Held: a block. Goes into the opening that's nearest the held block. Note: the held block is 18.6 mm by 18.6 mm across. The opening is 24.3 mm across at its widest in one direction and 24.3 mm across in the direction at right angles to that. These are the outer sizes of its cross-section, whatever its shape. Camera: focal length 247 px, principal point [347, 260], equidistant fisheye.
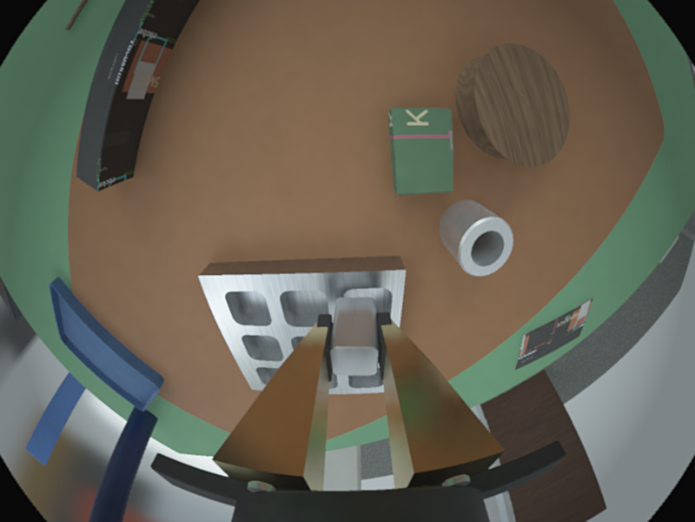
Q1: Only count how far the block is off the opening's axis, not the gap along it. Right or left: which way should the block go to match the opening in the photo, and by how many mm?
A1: Right, 6 mm

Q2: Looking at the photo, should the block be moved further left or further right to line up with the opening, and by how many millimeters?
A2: Further right, 6 mm

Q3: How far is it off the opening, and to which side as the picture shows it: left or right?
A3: 6 mm to the left

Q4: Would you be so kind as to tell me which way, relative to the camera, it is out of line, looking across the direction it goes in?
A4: Toward the camera

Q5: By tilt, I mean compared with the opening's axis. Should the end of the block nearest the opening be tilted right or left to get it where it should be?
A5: left

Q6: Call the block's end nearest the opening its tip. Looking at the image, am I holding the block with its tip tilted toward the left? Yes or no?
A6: No

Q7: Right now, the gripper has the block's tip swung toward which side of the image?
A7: Right
